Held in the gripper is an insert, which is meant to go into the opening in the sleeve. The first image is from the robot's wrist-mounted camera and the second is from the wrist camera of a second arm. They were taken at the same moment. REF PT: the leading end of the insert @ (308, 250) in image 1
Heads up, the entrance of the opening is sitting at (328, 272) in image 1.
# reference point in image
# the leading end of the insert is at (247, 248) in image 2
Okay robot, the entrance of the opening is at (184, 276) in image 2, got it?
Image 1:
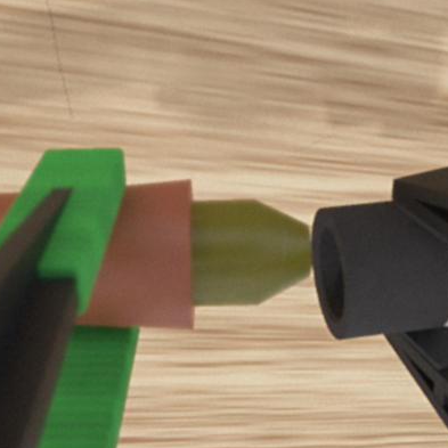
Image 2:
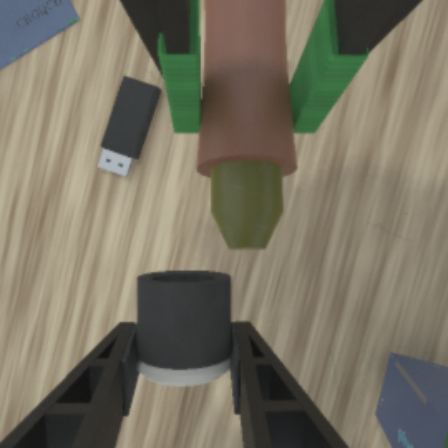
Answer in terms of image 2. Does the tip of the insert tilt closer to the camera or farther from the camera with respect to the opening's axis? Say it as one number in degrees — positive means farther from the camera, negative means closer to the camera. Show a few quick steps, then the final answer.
Tip at (247, 248)
50 mm back along its center line: (245, 62)
If it were straight, that would be at (246, 49)
The difference has a component of 11.6 px farther from the camera
At about 1.56 px/mm, that's 11.6 / 1.56 = 7.4 mm
Its back end leans asin(7.4 / 50) = 9° that way, so its tip points closer to the camera
So: -9
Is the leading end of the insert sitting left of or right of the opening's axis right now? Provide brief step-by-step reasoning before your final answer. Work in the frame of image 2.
Tip at (247, 248), opening at (184, 276)
Gap along the axis ≈ 9.1 mm
Pushed straight in, it lands at (247, 286)
Its miss has a component of 62.3 px right
Scale that way ≈ 3.77 px/mm
Offset = 62.3 / 3.77 = 16.5 mm
So: right
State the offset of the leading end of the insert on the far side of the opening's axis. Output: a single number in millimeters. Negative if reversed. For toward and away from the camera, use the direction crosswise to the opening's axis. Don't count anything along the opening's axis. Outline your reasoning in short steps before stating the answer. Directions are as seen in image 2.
Image 2: tip at (247, 248), opening at (184, 276)
Image 1: tip at (308, 250), opening at (328, 272)
Let g be the gap along the axis, d the offset away from image 2's camera, and s the offset to the right in image 2
s ≈ 16.5 mm
In image 2 it looks 6.5 mm out along the axis: 0.99 g + 0.15 d - 0.01 s = 6.5
In image 1 it looks -4.2 mm across the axis (down is positive): -0.58 d - 0.81 s = -4.2
Solving: g = 9.1 mm, d = -15.8 mm
So: -15.8
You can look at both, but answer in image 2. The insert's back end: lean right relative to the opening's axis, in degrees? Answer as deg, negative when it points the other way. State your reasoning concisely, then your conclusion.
Tip at (247, 248)
50 mm back along its center line: (245, 62)
If it were straight, that would be at (246, 49)
The difference has a component of 1.0 px right
At about 3.84 px/mm, that's 1.0 / 3.84 = 0.3 mm
Its back end leans asin(0.3 / 50) = 0° that way
So: 0
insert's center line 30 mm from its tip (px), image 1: (135, 254)
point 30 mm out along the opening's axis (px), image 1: (182, 289)
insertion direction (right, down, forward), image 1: [0.99, -0.09, 0.15]
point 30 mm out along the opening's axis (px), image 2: (185, 171)
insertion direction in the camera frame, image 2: [0.00, 1.00, -0.04]
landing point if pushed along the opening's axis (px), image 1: (358, 244)
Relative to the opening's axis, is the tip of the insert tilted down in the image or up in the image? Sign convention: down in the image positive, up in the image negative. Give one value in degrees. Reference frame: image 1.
+5
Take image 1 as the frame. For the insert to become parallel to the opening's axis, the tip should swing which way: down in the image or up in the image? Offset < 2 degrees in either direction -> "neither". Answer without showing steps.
up
